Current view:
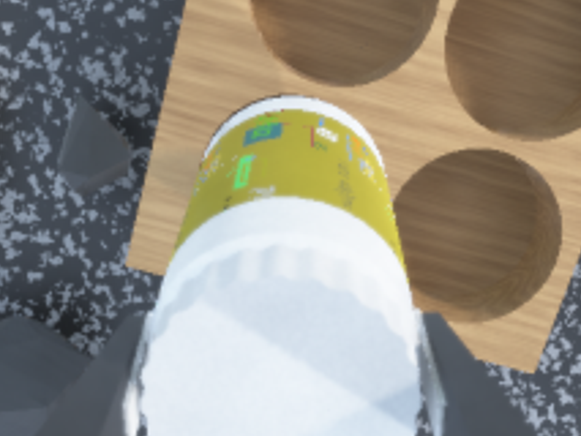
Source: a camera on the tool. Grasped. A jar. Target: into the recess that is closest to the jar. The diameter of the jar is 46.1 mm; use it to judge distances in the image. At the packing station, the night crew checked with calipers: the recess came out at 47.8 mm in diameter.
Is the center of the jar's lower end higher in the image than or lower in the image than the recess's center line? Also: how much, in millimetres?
Higher, 2.5 mm
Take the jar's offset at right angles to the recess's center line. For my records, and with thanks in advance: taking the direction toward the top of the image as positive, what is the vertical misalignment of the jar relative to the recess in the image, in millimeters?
+2.5 mm
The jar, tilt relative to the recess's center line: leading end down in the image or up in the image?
Up
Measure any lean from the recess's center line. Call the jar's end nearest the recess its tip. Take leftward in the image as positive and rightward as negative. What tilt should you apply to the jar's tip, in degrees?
1.6°
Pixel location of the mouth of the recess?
(288, 187)
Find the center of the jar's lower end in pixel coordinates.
(292, 187)
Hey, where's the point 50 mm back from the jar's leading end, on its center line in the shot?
(287, 267)
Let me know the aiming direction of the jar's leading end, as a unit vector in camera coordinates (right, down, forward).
[0.03, -0.47, 0.88]
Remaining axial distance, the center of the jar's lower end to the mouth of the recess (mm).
Hard to tell when looking along the axis: probably 10 to 37 mm. A look from the side would settle it.
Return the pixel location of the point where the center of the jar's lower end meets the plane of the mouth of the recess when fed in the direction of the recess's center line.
(291, 178)
